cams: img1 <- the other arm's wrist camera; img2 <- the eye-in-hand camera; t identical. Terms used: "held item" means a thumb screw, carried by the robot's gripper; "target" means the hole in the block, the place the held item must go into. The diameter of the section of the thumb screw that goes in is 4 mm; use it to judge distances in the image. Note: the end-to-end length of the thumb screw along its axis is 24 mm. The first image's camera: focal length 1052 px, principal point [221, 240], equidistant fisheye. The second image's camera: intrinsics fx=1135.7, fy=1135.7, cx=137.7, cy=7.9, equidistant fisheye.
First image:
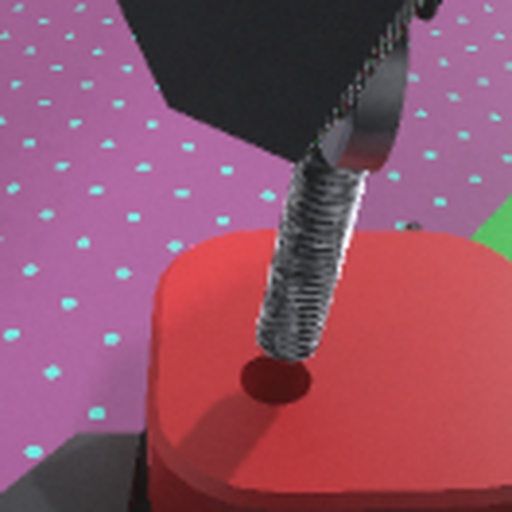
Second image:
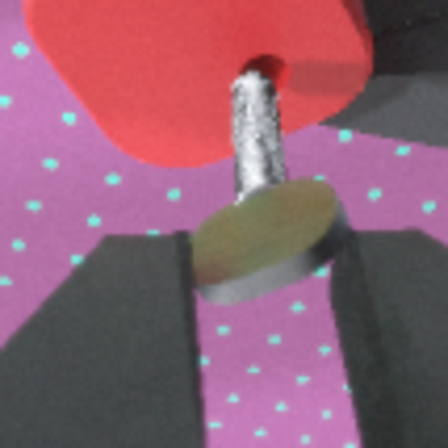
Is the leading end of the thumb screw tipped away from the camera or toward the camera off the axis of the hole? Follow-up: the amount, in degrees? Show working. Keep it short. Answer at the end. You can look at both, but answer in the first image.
Leading end at [286, 341]
10 mm back along its center line: [319, 213]
If it were straight, that would be at [296, 207]
The difference has a component of 3.3 px toward the camera
At about 10.67 px/mm, that's 3.3 / 10.67 = 0.3 mm
Its rear end leans asin(0.3 / 10) = 2° that way, so its leading end points away from the camera
So: 2° away
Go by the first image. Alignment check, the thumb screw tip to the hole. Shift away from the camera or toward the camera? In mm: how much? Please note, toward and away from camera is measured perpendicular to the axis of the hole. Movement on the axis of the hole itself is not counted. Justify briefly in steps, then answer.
The first image: leading end at [286, 341], hole at [275, 379]
The second image: leading end at [254, 91], hole at [264, 74]
Let g be the gap along the axis, d the offset away from the first image's camera, and s the offset to the right in the first image
s ≈ 0.5 mm
In the first image it looks 2.3 mm out along the axis: 0.71 g + 0.71 d = 2.3
In the second image it looks -1.0 mm across the axis (right is positive): -0.96 d - 0.27 s = -1.0
Solving: g = 2.3 mm, d = 0.9 mm
So: 0.9 mm toward
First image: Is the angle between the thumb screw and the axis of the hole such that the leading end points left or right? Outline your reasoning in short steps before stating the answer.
Leading end at [286, 341]
10 mm back along its center line: [319, 213]
If it were straight, that would be at [296, 207]
The difference has a component of 23.5 px right
At about 18.28 px/mm, that's 23.5 / 18.28 = 1.3 mm
Its rear end leans asin(1.3 / 10) = 7° that way, so its leading end points left
So: left
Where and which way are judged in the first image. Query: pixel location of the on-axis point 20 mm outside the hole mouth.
[293, 93]
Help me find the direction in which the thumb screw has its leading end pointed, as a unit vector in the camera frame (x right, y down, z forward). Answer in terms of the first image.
[-0.14, 0.76, 0.64]
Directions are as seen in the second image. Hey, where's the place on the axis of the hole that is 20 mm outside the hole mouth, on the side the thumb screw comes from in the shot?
[282, 247]
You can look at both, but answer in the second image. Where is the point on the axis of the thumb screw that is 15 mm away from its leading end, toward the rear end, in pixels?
[262, 201]
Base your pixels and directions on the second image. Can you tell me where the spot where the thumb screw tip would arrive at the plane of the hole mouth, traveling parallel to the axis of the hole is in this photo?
[252, 74]
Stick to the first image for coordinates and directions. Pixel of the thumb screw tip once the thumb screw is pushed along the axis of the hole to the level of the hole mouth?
[284, 368]
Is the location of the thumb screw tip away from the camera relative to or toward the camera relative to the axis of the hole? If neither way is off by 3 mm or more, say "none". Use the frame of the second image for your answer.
none
